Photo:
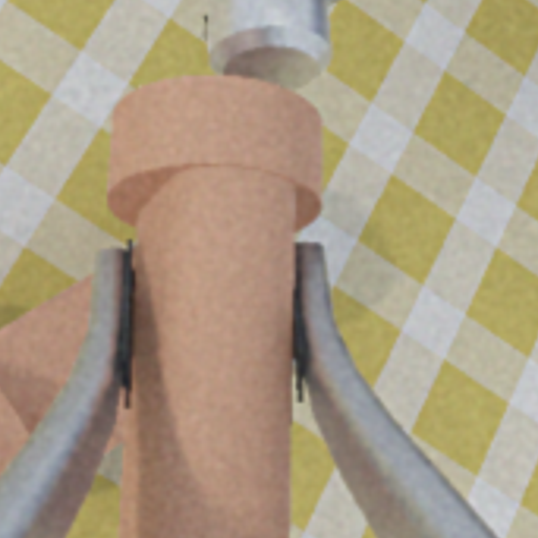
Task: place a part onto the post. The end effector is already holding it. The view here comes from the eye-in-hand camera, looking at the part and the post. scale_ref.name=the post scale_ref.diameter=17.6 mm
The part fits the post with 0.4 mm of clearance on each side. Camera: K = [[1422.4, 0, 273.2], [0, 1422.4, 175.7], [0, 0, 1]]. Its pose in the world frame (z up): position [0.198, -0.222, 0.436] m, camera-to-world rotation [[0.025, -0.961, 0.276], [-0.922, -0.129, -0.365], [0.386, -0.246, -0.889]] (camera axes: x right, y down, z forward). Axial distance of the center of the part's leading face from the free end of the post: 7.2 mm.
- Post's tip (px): (271, 70)
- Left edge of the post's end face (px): (223, 72)

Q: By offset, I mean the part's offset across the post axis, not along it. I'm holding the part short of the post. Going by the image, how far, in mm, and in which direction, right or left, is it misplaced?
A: 7.8 mm, left

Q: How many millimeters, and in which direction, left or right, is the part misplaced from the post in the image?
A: 7.8 mm, left
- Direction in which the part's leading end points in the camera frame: [0.02, -0.92, 0.39]
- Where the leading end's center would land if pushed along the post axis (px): (216, 76)

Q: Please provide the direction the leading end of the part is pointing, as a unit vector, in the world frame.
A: [0.99, -0.04, -0.11]

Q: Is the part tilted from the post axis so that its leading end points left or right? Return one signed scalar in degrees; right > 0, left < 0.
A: +4

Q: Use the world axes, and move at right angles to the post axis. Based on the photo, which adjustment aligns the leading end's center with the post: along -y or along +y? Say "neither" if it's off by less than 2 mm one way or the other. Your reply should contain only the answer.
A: -y
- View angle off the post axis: 60°
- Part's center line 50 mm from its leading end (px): (203, 479)
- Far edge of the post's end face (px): (271, 94)
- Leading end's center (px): (217, 121)

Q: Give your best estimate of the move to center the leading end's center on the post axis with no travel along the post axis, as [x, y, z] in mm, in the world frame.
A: [0.8, -6.8, 4.0]

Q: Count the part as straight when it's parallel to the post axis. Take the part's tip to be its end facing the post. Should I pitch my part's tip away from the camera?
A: Yes.

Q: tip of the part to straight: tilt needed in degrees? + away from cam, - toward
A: +3°
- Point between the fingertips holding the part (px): (210, 262)
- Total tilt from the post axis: 5°
